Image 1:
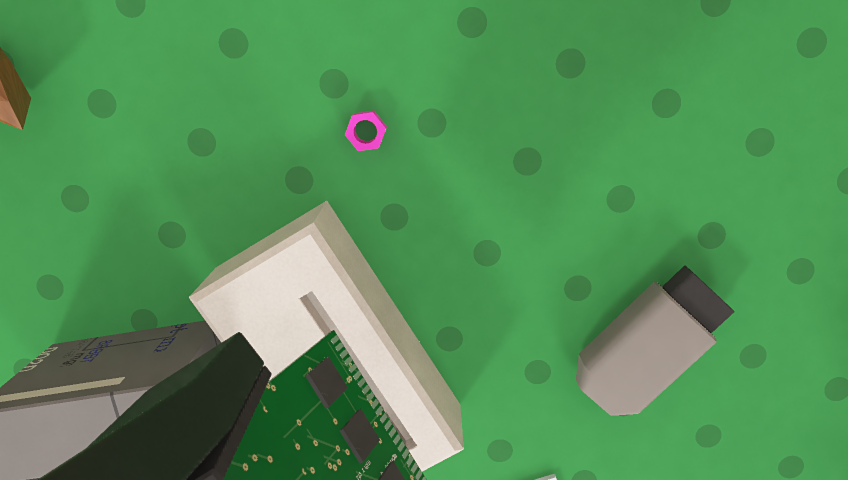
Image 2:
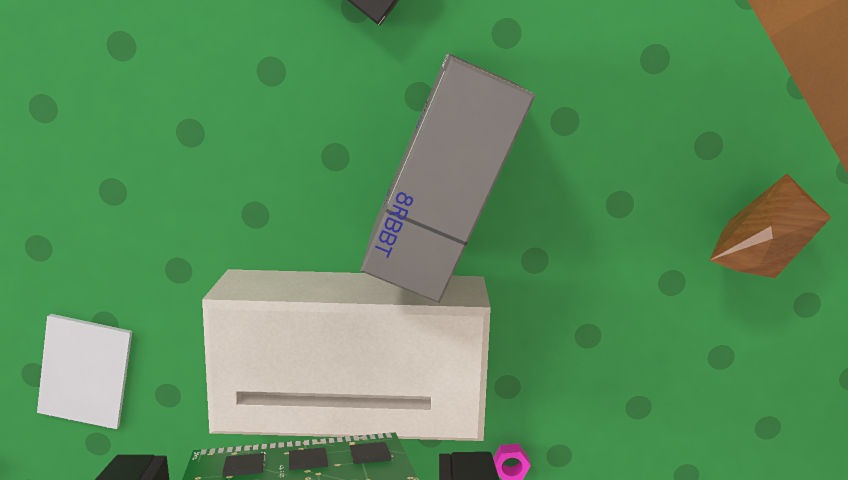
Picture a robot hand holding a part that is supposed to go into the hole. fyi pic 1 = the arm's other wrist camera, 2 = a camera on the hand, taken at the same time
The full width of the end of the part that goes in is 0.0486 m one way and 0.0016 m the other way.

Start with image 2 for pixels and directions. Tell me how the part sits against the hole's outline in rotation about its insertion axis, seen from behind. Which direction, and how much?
Counterclockwise, 2 degrees
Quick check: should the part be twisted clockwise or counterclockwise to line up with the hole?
clockwise
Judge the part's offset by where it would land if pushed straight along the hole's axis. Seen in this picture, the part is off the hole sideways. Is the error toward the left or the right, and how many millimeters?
Toward the left, 5.9 mm
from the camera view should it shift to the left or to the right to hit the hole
to the right
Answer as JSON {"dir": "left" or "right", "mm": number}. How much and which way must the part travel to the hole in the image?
{"dir": "right", "mm": 5.9}
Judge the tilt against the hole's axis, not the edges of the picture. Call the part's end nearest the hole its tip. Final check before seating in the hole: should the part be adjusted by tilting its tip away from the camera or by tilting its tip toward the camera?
It should be adjusted by tilting its tip 16° toward the camera.
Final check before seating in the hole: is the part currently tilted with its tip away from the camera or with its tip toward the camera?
It is tilted with its tip 16° away from the camera.
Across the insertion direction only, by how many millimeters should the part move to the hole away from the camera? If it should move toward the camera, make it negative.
-5.8 mm
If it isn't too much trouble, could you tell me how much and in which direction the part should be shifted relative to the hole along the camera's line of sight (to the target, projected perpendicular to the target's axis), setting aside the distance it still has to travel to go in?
5.8 mm toward the camera
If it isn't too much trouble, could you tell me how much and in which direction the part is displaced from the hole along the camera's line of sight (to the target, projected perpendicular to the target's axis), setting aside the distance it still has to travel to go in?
5.8 mm away from the camera
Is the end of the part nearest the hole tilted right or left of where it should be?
left
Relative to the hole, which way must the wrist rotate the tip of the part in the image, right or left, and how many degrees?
Right, 7 degrees
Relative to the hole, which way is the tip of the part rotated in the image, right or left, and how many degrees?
Left, 7 degrees
